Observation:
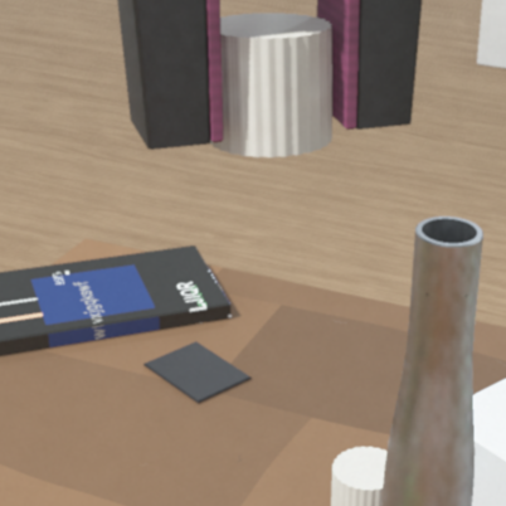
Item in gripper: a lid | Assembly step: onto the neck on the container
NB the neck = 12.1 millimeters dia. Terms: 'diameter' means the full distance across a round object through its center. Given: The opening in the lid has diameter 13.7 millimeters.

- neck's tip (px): (449, 230)

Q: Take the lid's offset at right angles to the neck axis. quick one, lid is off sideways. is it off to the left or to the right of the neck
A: to the left

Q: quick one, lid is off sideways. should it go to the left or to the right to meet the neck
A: to the right

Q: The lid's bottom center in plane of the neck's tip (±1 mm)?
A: no
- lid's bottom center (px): (270, 138)

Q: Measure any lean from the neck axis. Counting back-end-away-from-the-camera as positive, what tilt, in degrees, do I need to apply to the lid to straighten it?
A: -5 degrees

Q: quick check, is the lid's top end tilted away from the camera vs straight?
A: yes
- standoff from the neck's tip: 21.5 mm
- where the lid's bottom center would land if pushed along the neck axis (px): (269, 259)

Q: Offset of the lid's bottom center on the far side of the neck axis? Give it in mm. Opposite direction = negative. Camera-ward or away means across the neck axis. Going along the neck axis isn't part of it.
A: -14.1

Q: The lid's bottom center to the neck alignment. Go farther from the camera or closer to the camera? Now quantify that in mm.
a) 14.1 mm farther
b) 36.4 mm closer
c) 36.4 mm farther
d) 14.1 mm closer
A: a
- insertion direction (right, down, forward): [-0.05, 0.89, 0.45]

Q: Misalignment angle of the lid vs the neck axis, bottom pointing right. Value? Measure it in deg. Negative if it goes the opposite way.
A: 2
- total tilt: 6°
